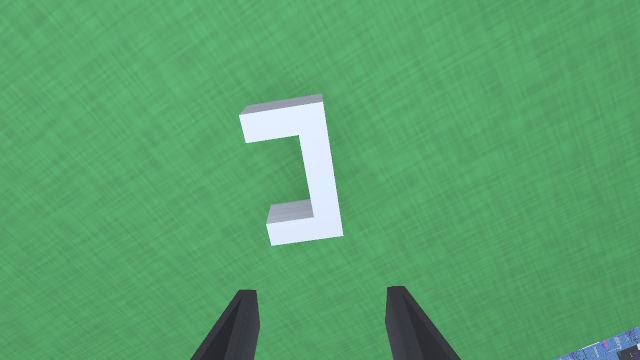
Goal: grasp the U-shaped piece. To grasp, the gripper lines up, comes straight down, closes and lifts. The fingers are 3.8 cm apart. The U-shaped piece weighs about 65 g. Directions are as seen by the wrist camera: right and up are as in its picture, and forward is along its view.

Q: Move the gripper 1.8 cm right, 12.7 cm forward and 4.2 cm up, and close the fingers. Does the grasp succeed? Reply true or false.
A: false

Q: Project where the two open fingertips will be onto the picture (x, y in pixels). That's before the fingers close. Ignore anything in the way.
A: (320, 173) and (378, 172)
